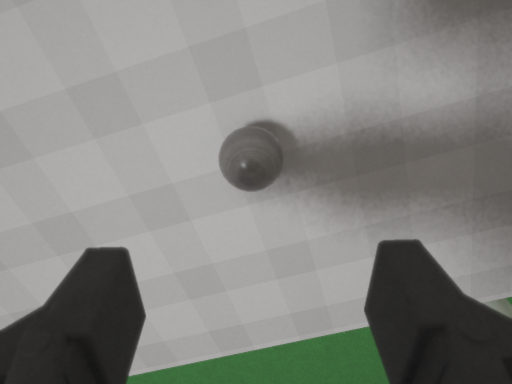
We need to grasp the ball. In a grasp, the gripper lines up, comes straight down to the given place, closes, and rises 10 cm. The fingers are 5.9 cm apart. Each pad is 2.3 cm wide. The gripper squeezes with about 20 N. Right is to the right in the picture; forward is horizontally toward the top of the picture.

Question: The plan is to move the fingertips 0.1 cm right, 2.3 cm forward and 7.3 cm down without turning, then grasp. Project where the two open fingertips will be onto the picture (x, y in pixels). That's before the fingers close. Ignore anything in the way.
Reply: (178, 106) and (326, 102)

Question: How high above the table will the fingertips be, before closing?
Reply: 2.4 cm

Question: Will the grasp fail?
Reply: Yes

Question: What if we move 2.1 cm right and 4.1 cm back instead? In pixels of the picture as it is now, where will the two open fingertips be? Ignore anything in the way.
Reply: (227, 375) and (413, 370)

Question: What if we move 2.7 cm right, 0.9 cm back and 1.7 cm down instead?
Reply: (246, 263) and (435, 258)
